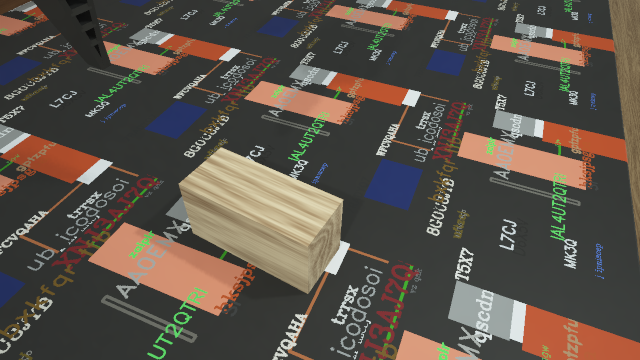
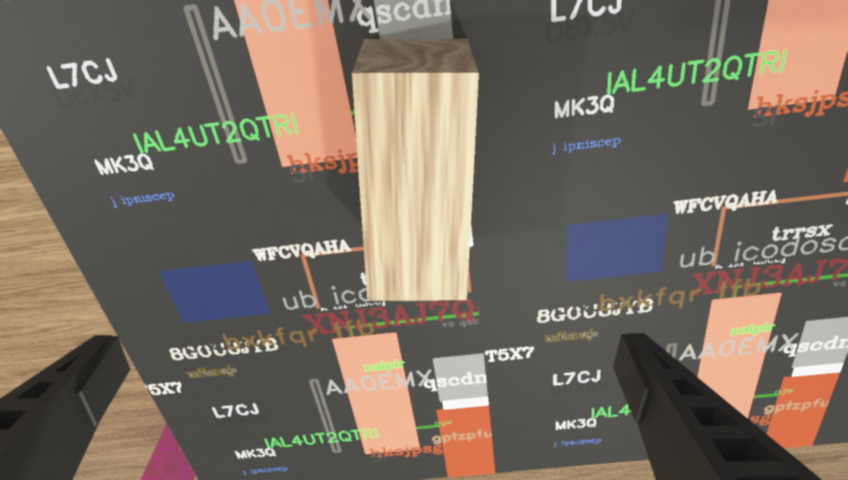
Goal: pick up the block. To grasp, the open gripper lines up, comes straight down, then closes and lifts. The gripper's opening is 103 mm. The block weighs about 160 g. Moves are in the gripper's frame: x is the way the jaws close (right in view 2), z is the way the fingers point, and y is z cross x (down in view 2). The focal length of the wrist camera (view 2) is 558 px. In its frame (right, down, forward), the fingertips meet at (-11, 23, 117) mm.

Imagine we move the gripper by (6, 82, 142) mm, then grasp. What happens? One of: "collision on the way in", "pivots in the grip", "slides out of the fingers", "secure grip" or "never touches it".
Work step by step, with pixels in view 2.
Open fingertips: (309, 273) and (513, 272)
Their height above the table: 32 mm
Way in: clear.
The fingers overlap it by 22 mm from their tips.
Width at the pads: 45 mm
Once gripped, the pads press on it head-on.
Weight: about 160 g
Center of mass: (416, 172), 53 mm horizontally from the middle of where it's gripped
The pads can hold that.
Answer: secure grip
